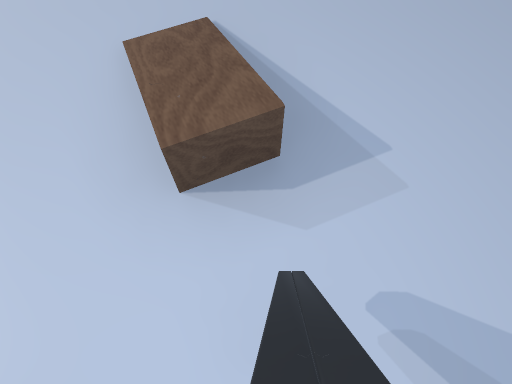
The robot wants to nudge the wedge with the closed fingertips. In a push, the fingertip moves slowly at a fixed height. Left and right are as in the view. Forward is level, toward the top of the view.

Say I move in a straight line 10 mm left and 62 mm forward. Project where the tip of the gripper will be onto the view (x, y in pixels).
(257, 116)

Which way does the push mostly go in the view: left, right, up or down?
up

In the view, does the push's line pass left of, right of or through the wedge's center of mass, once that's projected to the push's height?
Right of it

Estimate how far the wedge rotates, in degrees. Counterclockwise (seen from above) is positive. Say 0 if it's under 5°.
6
